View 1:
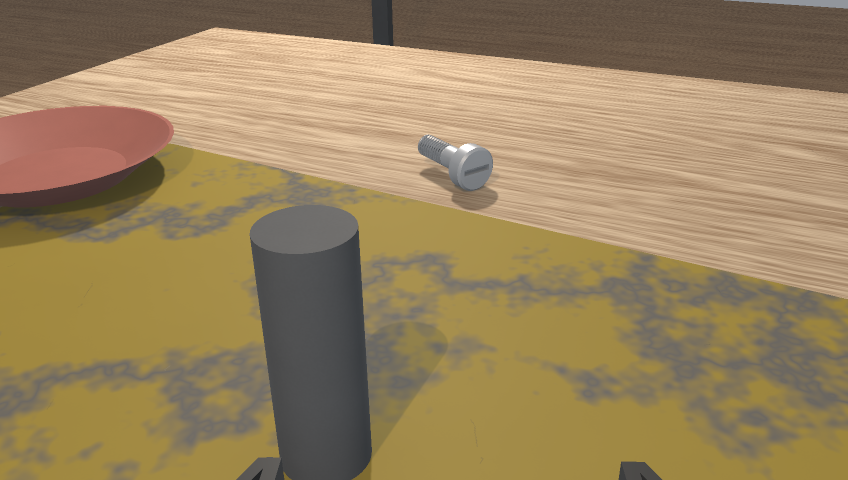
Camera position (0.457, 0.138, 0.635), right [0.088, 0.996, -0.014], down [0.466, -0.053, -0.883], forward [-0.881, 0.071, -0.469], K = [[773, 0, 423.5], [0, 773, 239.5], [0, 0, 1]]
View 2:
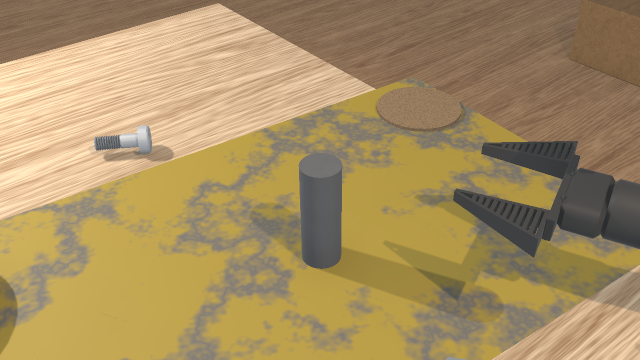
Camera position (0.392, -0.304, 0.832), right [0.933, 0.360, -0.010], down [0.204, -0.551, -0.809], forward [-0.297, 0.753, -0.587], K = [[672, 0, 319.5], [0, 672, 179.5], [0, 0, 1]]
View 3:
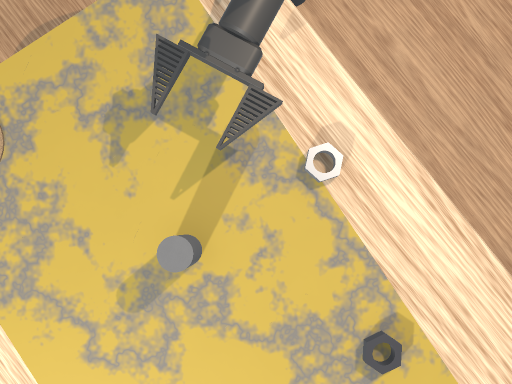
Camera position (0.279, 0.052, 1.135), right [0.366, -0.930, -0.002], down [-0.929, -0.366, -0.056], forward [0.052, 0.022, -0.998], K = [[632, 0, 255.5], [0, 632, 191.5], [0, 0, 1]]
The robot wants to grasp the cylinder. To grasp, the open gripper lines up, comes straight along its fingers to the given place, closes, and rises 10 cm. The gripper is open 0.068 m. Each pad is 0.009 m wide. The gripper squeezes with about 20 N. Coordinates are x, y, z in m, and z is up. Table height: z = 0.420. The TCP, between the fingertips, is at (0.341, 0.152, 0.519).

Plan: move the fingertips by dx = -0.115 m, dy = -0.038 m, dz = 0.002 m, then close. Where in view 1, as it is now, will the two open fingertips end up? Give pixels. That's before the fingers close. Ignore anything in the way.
(193, 223) and (398, 223)

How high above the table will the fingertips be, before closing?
0.101 m

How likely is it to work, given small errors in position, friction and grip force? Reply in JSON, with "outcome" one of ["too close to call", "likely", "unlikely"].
{"outcome": "too close to call"}
